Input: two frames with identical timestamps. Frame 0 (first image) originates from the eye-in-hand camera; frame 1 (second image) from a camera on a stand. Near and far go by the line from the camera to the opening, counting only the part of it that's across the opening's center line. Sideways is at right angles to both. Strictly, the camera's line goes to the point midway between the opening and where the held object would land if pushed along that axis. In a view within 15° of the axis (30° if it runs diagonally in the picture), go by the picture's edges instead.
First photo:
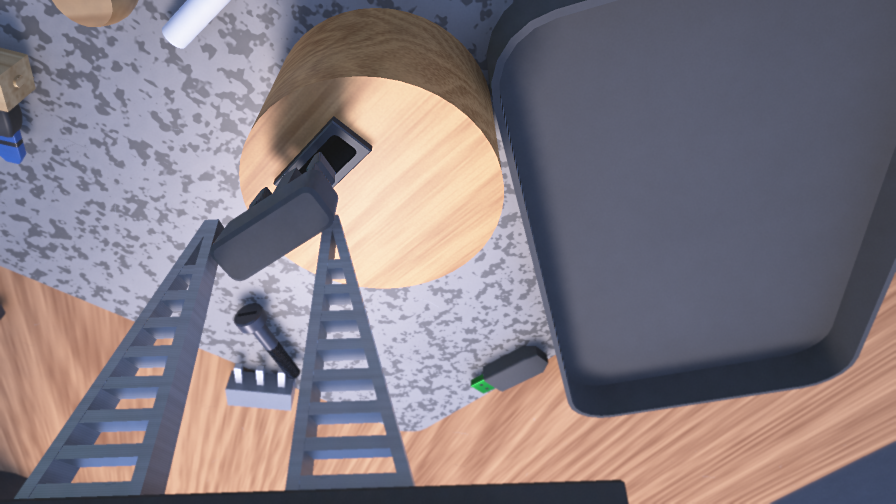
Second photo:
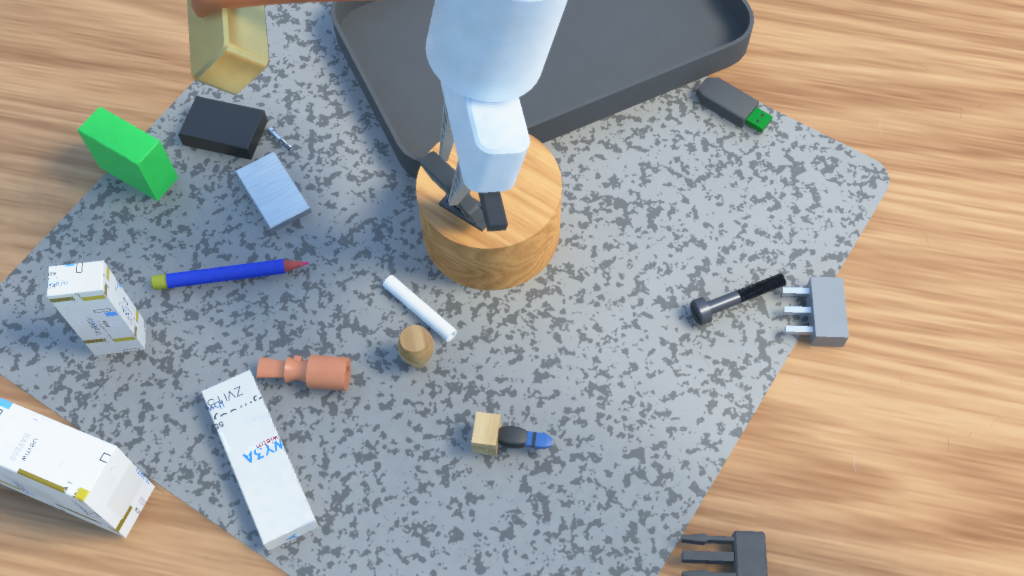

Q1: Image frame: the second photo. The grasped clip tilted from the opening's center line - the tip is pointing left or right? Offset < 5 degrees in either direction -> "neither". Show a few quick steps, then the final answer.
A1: Tip at (471, 211)
30 mm back along its center line: (448, 181)
If it were straight, that would be at (468, 181)
The difference has a component of 19.9 px left
At about 1.94 px/mm, that's 19.9 / 1.94 = 10.3 mm
Its back end leans asin(10.3 / 30) = 20° that way, so its tip points right
So: right
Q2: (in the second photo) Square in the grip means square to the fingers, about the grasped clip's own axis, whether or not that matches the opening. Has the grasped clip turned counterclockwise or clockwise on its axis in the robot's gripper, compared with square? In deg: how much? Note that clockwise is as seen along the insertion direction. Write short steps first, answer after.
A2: Across its tip, its midline runs from (466, 216) to (476, 207)
Square in the fingers, that would run from (464, 213) to (477, 209)
So it's rolled about 28° counterclockwise
So: counterclockwise, 28 degrees
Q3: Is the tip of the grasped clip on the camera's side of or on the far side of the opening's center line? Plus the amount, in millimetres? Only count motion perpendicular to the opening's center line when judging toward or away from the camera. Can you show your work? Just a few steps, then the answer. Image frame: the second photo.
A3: The second photo: tip at (471, 211), opening at (467, 207)
The first photo: tip at (298, 181), opening at (320, 168)
Let g be the gap along the axis, d the offset away from the second photo's camera, and s the offset to the right in the second photo
s ≈ 1.6 mm
In the second photo it looks -2.6 mm out along the axis: 0.52 g + 0.86 d = -2.6
In the first photo it looks 5.4 mm out along the axis: 0.59 g - 0.24 d + 0.77 s = 5.4
Solving: g = 4.7 mm, d = -5.9 mm
So: camera's side, 5.9 mm
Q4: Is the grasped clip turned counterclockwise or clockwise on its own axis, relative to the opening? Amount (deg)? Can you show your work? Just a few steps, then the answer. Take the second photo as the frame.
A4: Across its tip, its midline runs from (466, 216) to (476, 207)
Matched to the opening, that would run from (467, 216) to (474, 206)
So it's rolled about 16° clockwise
So: clockwise, 16 degrees
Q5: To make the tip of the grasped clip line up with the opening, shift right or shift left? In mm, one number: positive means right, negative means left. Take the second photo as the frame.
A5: -1.6
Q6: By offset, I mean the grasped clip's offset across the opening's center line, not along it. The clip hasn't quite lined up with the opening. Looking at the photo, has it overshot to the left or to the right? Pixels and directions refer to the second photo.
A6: It has overshot to the right.
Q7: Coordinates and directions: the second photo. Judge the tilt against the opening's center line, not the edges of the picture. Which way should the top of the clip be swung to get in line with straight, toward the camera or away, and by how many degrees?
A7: Toward the camera, 5°
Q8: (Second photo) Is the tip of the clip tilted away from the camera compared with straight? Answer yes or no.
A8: no
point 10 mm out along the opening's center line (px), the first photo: (315, 189)
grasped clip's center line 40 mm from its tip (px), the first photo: (273, 233)
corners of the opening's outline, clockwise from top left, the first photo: (334, 132), (359, 151), (309, 200), (284, 184)
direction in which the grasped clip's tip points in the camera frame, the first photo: [-0.12, -0.41, 0.90]
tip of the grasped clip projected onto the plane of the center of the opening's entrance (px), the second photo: (471, 215)
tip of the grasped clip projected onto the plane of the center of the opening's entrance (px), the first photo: (301, 172)
